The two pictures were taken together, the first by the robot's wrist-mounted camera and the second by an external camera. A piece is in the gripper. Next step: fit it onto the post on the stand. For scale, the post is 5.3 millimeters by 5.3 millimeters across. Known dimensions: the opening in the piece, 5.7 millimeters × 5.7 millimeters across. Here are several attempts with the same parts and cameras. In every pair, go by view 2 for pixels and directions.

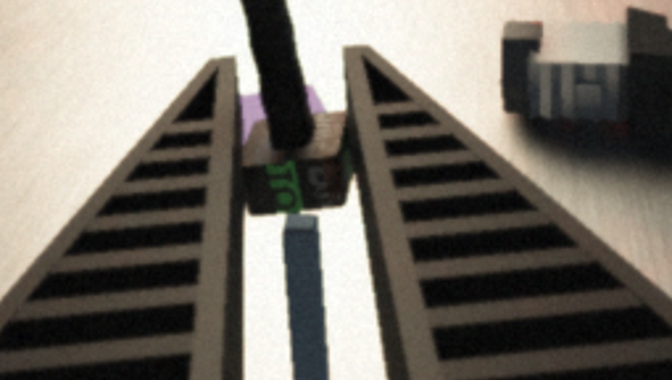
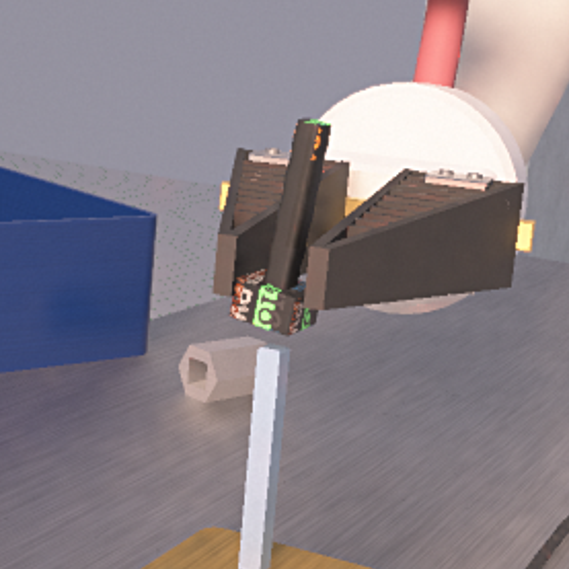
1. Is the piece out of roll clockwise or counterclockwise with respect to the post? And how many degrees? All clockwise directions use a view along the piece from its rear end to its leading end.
0 degrees
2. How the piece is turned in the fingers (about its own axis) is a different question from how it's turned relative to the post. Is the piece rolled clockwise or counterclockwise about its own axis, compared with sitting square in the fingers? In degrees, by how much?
11 degrees clockwise
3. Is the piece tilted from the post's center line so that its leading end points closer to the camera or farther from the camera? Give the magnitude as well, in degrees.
3 degrees farther
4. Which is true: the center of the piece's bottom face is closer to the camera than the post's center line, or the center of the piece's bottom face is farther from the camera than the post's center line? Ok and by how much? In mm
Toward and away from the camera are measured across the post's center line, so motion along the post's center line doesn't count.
0.7 mm farther
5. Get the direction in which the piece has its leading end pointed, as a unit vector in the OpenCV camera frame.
[-0.20, 0.95, 0.22]

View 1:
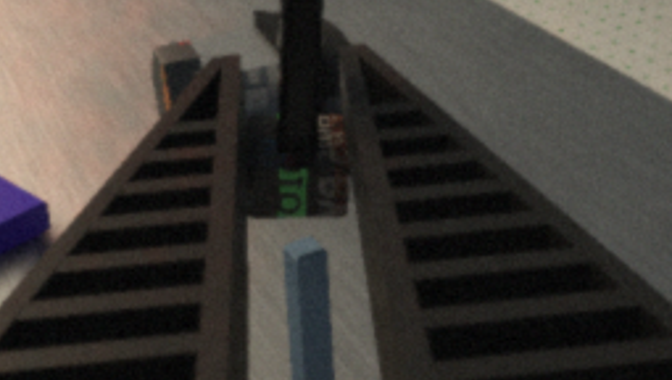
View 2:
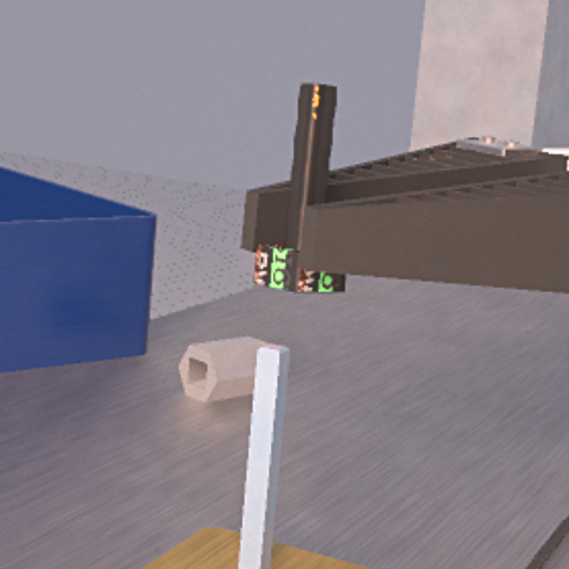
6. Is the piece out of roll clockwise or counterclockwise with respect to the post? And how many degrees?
23 degrees clockwise
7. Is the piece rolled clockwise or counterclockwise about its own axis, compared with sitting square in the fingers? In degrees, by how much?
0 degrees
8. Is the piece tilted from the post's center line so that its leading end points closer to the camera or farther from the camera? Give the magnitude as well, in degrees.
6 degrees closer
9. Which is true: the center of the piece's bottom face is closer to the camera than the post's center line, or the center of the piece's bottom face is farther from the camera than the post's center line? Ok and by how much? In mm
2.7 mm farther
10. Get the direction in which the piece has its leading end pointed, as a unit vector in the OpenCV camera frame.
[-0.10, 0.99, 0.06]

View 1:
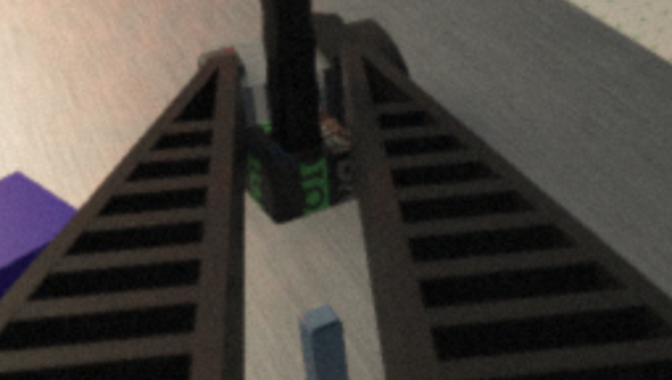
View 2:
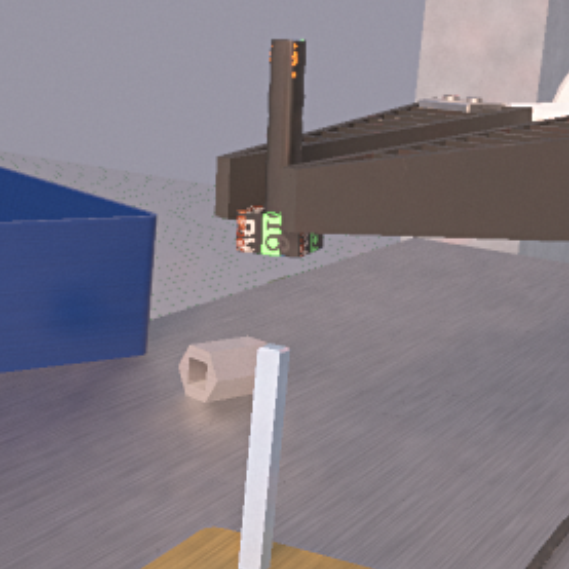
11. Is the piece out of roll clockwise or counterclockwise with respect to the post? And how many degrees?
3 degrees counterclockwise
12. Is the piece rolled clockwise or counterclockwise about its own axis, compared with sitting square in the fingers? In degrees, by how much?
23 degrees counterclockwise
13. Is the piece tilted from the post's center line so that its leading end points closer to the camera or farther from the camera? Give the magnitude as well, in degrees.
0 degrees
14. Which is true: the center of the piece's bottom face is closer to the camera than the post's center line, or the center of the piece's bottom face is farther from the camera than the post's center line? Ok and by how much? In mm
1.5 mm closer
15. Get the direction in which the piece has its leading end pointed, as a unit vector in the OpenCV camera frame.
[-0.04, 0.98, 0.17]

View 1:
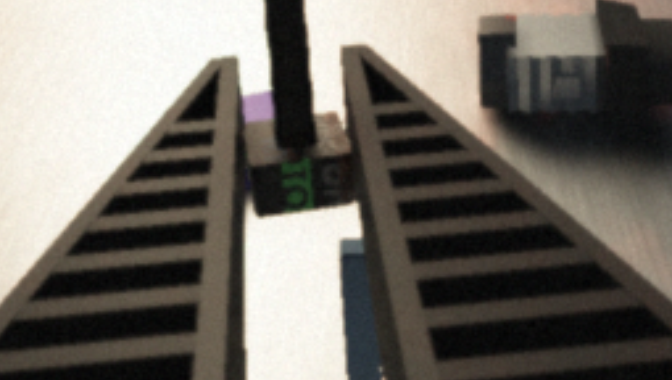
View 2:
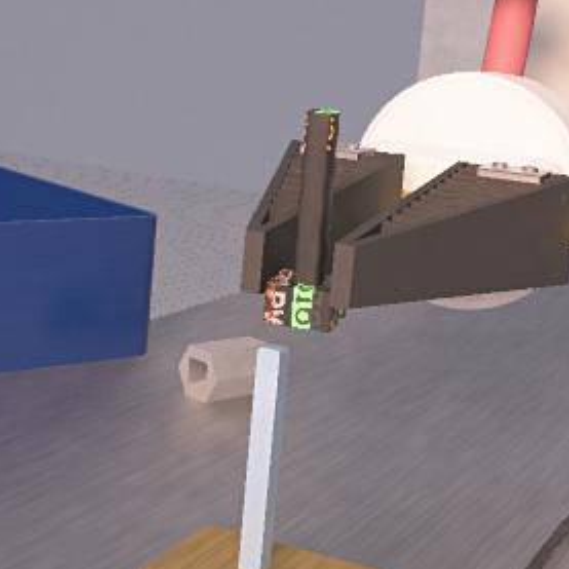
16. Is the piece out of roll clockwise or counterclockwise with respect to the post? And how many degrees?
10 degrees counterclockwise
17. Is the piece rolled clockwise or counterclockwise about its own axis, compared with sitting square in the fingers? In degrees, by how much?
5 degrees counterclockwise
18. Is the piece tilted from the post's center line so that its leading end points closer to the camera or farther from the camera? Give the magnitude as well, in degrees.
2 degrees farther
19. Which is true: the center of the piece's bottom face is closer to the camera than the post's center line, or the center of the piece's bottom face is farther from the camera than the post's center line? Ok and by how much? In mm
5.8 mm closer
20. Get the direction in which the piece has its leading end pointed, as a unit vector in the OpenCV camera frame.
[-0.08, 0.97, 0.21]

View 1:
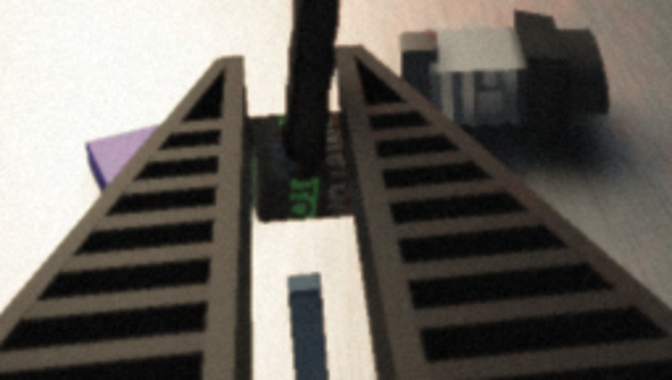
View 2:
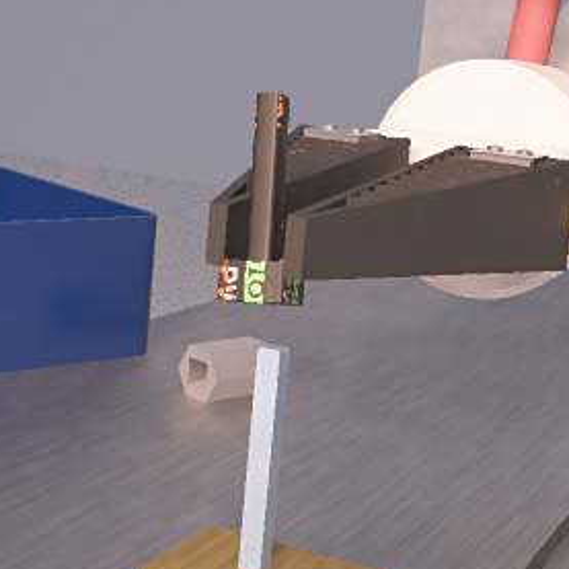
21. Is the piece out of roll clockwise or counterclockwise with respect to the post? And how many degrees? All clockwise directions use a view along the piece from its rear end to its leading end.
6 degrees counterclockwise
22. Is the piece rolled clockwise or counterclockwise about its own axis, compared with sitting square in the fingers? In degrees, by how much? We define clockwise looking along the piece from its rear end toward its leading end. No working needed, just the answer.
6 degrees counterclockwise
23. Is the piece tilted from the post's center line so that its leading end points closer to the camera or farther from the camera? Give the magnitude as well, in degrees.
14 degrees closer
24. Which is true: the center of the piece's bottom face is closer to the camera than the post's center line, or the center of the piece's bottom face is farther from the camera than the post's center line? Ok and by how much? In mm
7.1 mm closer
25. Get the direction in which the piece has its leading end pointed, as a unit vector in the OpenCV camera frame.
[-0.06, 1.00, -0.08]
